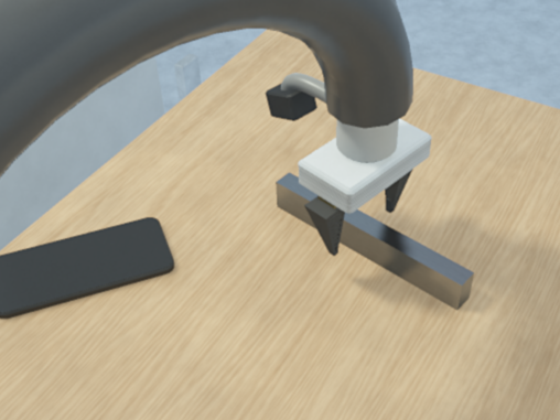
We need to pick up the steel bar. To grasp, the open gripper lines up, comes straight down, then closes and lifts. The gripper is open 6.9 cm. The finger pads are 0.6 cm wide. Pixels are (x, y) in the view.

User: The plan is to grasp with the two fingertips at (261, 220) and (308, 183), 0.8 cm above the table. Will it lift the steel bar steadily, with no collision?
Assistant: No
